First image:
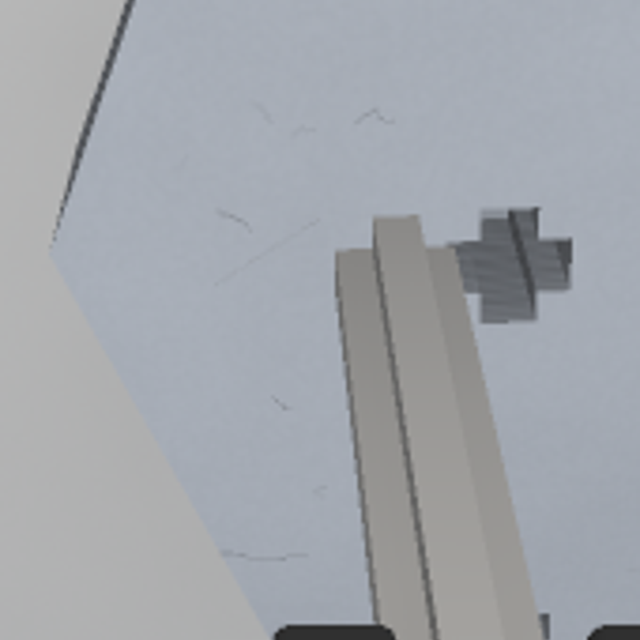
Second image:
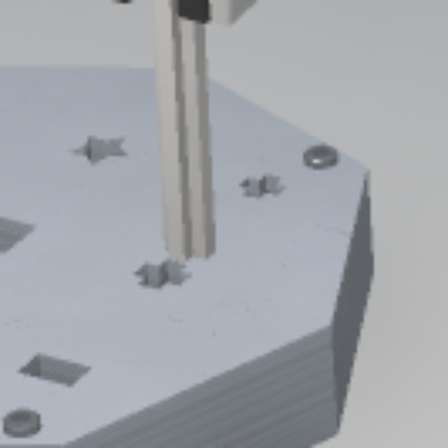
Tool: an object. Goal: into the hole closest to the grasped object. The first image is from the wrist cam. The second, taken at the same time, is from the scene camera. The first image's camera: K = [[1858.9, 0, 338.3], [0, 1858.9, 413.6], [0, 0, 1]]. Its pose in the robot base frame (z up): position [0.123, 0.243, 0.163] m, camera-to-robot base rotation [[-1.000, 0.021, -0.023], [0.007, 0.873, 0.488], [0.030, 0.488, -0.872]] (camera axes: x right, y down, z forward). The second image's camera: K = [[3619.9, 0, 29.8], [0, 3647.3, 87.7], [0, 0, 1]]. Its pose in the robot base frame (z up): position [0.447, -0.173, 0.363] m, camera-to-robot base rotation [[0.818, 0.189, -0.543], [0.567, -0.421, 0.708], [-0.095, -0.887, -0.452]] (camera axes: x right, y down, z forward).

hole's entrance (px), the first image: (508, 266)
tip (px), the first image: (394, 267)
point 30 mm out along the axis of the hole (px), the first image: (556, 450)
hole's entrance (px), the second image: (162, 274)
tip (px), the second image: (190, 251)
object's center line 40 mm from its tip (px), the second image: (179, 47)
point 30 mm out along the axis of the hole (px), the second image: (149, 132)
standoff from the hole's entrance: 9.9 mm
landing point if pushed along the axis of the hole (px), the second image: (194, 298)
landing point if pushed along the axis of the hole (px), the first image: (387, 216)
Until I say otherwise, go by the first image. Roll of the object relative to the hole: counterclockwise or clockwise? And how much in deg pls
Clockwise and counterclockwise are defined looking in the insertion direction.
clockwise, 1.5°
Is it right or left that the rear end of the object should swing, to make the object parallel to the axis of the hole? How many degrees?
left, 0.6°
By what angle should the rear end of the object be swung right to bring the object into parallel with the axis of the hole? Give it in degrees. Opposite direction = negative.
-0.6
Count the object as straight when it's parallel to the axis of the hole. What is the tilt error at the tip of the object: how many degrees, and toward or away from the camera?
5.7° toward the camera
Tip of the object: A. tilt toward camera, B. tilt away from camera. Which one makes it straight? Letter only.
B
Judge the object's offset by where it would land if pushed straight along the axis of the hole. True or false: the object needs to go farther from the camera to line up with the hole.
True
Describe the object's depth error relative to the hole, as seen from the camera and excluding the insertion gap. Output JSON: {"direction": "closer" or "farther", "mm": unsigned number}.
{"direction": "closer", "mm": 6.6}
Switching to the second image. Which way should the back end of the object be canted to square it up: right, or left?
It should be canted left.
